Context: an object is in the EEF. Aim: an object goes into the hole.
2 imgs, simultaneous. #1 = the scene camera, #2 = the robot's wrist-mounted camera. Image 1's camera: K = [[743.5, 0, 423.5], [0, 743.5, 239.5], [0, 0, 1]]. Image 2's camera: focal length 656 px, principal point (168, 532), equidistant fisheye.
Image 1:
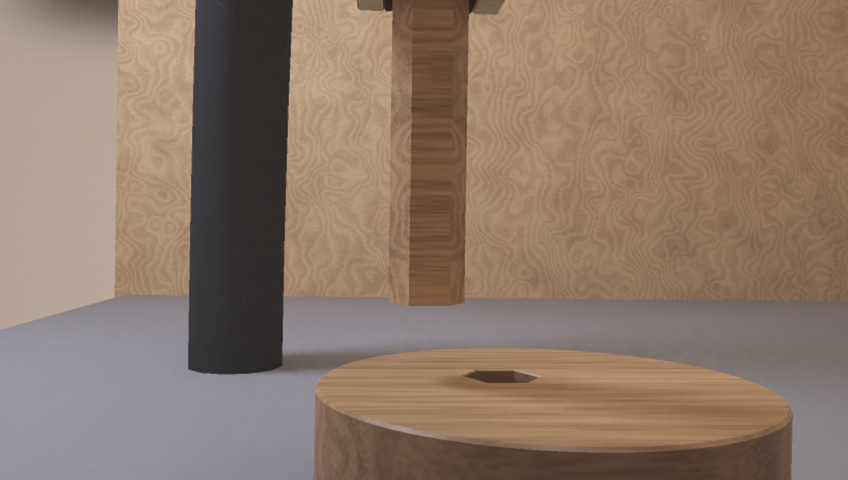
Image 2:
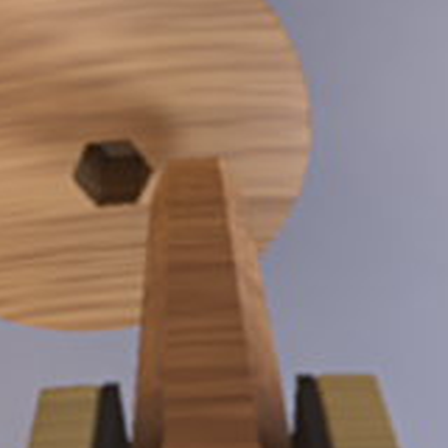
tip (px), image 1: (426, 302)
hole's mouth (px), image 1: (501, 375)
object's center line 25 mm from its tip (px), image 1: (427, 213)
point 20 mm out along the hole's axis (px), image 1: (502, 305)
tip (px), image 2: (197, 194)
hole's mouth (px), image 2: (112, 174)
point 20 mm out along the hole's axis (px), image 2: (104, 203)
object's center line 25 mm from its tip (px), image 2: (200, 240)
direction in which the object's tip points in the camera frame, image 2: [0.01, -0.79, 0.62]
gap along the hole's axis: 0.0206 m
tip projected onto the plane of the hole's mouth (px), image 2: (195, 164)
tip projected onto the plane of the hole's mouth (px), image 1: (425, 376)

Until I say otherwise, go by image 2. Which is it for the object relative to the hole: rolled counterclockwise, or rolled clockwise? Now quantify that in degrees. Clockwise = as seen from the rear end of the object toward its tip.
0°

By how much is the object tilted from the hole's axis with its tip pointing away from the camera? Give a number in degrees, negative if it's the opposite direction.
0

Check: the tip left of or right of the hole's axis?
right

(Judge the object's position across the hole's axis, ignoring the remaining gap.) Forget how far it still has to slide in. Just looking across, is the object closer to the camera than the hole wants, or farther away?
closer

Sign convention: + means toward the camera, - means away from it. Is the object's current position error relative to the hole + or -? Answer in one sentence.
The error is +.

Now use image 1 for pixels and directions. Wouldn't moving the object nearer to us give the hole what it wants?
No

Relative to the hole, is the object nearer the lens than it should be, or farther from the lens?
Nearer
